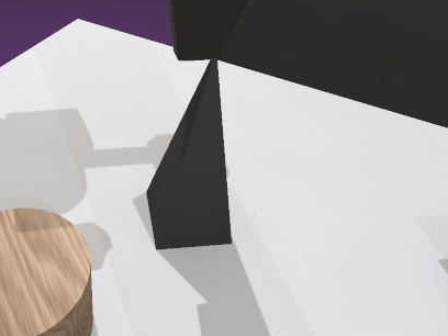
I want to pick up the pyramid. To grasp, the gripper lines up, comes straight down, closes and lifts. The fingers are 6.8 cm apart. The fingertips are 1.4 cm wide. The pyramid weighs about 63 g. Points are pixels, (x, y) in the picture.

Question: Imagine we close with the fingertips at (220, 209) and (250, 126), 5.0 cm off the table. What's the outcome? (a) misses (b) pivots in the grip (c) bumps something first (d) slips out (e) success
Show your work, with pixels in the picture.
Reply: Way in: clear.
The fingers overlap it by 0.8 cm from their tips.
They meet a corner or a slope.
That's too steep for friction to hold.
Answer: d
